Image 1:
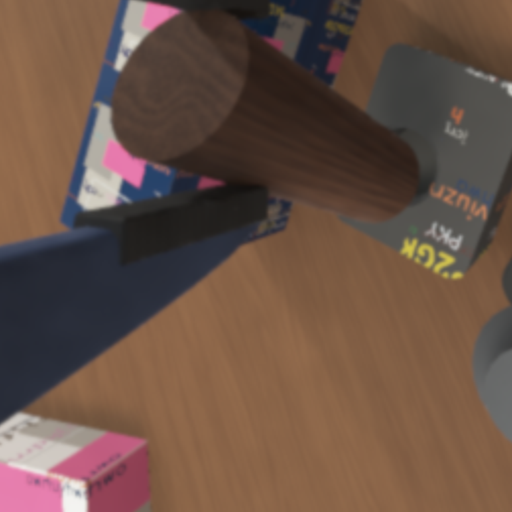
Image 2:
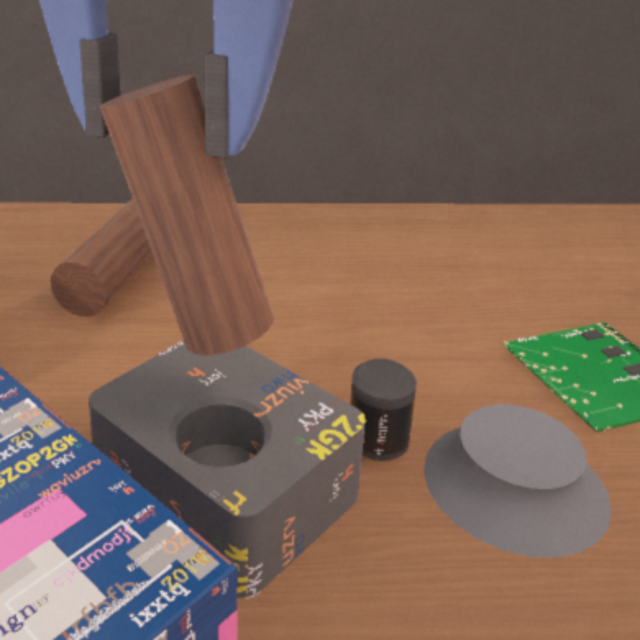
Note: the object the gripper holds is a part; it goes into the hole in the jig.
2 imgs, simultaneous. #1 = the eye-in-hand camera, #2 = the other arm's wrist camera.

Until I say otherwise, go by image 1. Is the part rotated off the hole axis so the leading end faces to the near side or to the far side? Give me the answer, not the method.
far side
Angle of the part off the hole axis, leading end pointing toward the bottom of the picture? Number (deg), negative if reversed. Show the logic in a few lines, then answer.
Leading end at [377, 177]
50 mm back along its center line: [288, 133]
If it were straight, that would be at [276, 206]
The difference has a component of 66.8 px toward the top of the picture
At about 4.12 px/mm, that's 66.8 / 4.12 = 16.2 mm
Its tail end leans asin(16.2 / 50) = 19° that way, so its leading end points toward the bottom of the picture
Final answer: 19
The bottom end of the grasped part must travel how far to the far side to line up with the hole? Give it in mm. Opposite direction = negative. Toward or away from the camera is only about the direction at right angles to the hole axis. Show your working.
Image 1: leading end at [377, 177], hole at [400, 165]
Image 2: leading end at [229, 330], hole at [220, 429]
Let g be the gap along the axis, d the offset away from image 1's camera, and s the offset downward in image 1
s ≈ 2.0 mm
In image 1 it looks 8.3 mm out along the axis: 0.45 g + 0.89 d - 0.01 s = 8.3
In image 2 it looks 31.1 mm out along the axis: 0.76 g - 0.65 d - 0.09 s = 31.1
Solving: g = 34.3 mm, d = -8.0 mm
Final answer: 8.0
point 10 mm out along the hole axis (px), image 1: [389, 168]
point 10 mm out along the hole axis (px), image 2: [220, 405]
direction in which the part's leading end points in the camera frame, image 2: [0.30, 0.93, 0.23]
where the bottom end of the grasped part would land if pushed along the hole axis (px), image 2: [229, 414]
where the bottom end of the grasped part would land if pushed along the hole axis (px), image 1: [419, 165]
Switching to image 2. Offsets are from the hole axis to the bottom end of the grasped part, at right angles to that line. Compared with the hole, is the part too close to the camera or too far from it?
Too far
